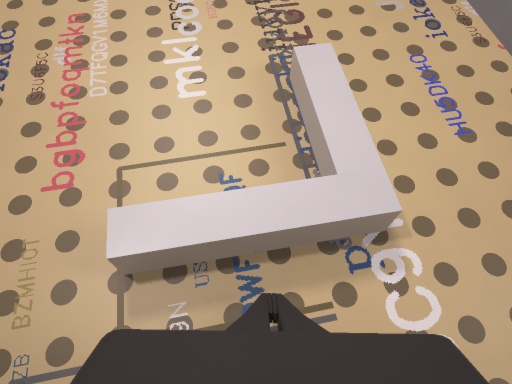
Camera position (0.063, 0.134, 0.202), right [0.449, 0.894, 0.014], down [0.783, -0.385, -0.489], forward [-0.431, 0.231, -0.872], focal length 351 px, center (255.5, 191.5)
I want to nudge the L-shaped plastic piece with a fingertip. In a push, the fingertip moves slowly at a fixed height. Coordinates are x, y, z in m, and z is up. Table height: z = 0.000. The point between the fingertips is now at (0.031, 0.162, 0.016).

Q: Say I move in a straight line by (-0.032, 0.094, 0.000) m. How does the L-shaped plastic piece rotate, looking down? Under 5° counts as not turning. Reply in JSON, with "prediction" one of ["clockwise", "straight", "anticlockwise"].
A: {"prediction": "anticlockwise"}

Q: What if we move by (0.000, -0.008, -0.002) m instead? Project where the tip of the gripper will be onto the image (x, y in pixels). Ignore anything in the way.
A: (256, 306)

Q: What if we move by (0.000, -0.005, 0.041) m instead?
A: (266, 280)

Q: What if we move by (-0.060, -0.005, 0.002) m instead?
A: (215, 207)

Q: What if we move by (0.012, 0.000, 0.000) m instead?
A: (282, 319)

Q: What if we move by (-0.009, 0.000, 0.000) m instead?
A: (263, 282)
